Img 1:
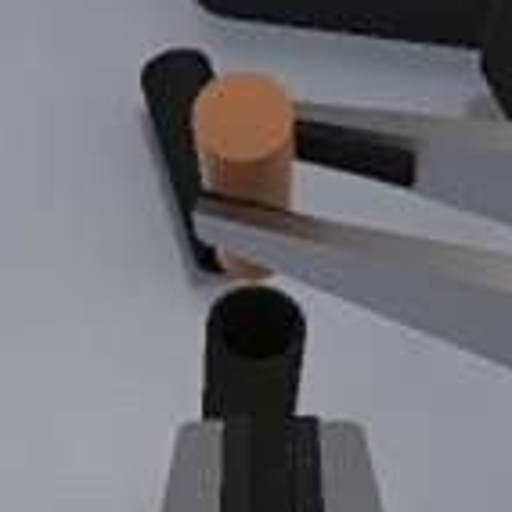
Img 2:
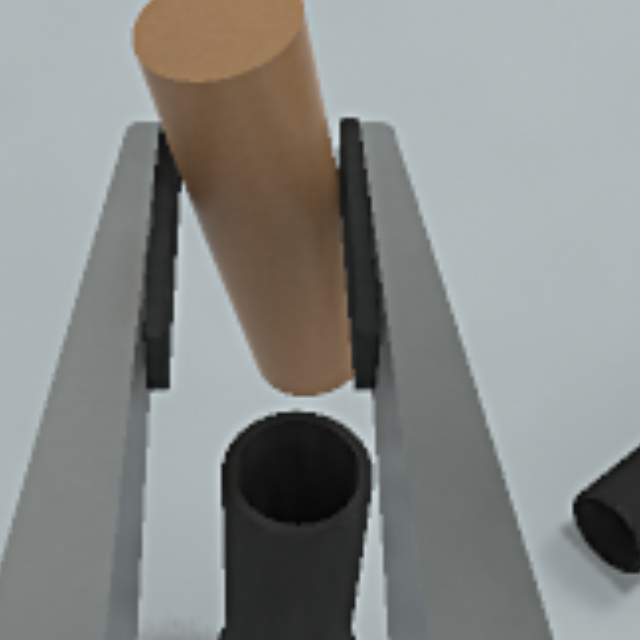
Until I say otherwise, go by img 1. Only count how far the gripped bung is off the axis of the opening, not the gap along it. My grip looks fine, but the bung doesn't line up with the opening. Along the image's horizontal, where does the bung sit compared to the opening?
To the left of it.
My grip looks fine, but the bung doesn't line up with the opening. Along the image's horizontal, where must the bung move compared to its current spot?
To the right of it.
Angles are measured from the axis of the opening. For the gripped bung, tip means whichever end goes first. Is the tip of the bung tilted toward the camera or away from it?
away
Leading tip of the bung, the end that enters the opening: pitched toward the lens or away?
Away
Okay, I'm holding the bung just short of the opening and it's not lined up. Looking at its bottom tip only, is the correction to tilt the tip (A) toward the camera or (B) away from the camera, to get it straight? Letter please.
A
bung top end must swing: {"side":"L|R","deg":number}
{"side":"R","deg":4}
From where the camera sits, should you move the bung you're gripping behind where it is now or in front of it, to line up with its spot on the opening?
In front
